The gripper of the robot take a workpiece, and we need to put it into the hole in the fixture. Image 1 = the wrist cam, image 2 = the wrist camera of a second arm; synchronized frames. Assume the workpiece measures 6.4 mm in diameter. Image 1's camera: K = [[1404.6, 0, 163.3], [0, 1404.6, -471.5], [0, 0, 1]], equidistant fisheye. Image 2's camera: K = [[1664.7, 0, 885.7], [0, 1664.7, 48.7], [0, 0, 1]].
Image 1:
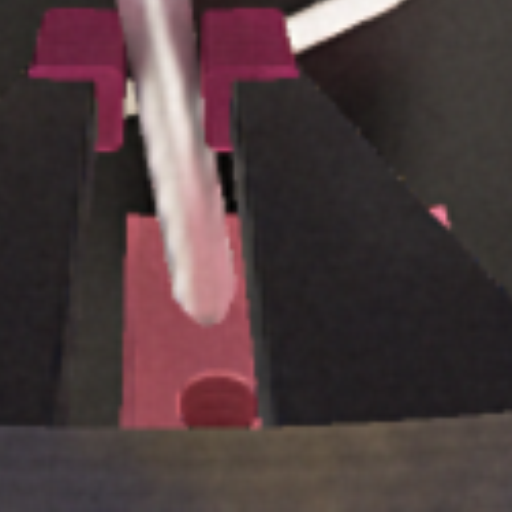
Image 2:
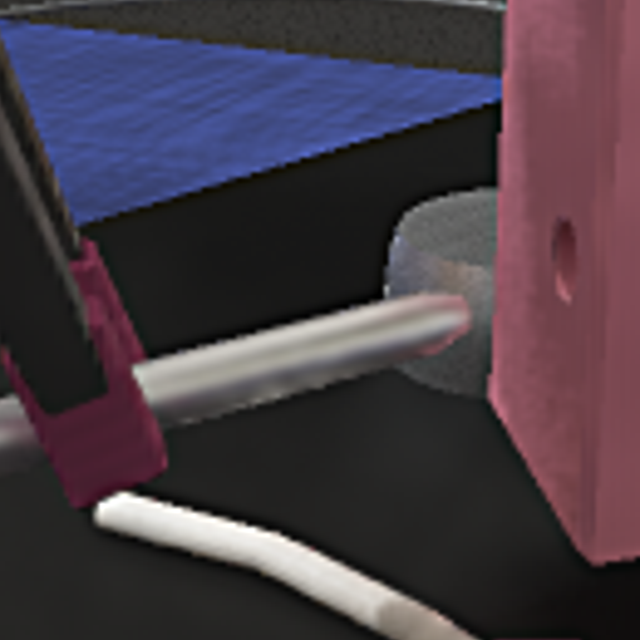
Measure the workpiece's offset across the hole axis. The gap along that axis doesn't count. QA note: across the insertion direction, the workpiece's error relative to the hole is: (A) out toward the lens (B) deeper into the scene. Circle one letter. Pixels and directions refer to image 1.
B

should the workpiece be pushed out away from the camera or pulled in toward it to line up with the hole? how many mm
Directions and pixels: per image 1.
pulled in toward the camera, 4.5 mm

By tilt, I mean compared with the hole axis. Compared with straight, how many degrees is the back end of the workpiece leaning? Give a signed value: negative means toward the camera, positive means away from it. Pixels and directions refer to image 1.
+7°

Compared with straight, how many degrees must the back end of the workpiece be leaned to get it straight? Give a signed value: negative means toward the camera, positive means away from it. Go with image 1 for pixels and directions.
-7°

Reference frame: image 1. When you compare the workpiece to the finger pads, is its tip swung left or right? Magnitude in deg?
8° right

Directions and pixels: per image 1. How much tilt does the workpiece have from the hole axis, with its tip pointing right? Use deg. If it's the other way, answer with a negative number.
8

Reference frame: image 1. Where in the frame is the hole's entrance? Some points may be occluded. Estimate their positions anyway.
[218, 402]

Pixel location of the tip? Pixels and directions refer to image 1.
[209, 313]

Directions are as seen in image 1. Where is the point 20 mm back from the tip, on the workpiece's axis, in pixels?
[183, 170]

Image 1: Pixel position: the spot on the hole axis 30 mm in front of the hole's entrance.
[226, 223]

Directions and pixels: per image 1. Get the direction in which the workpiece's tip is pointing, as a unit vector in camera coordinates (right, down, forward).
[0.14, 0.97, 0.22]

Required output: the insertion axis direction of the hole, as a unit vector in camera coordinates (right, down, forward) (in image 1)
[0.00, 0.94, 0.34]

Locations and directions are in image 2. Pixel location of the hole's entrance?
[564, 257]

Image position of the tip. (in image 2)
[464, 312]

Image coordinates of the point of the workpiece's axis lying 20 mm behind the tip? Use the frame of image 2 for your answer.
[258, 368]

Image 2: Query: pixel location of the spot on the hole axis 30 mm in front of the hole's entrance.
[252, 282]

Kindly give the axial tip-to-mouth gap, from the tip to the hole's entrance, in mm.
10.3

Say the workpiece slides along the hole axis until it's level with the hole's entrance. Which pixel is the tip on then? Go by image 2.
[565, 303]

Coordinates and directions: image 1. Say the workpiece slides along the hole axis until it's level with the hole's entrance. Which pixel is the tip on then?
[207, 369]

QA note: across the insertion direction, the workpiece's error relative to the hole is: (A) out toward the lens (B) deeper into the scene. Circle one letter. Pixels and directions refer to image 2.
B

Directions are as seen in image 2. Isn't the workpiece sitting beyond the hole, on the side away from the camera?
Yes

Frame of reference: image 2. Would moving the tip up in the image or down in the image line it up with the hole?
up

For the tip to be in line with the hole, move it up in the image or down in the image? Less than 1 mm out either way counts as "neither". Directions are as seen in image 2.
up
